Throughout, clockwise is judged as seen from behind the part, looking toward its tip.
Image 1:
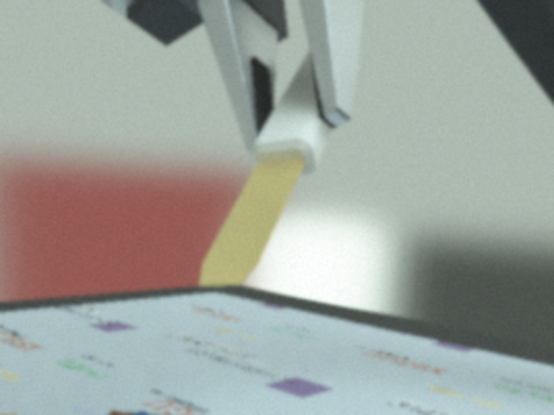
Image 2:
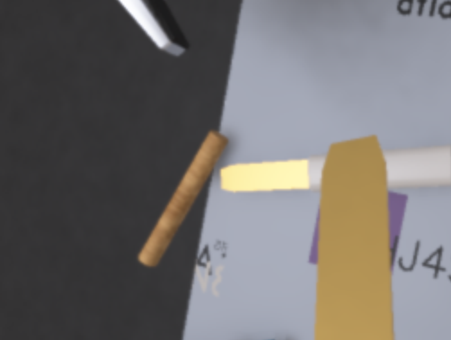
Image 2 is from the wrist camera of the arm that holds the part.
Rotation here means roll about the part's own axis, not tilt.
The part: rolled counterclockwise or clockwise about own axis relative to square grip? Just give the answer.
Counterclockwise

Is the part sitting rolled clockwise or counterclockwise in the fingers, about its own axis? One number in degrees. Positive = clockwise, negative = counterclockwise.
-17
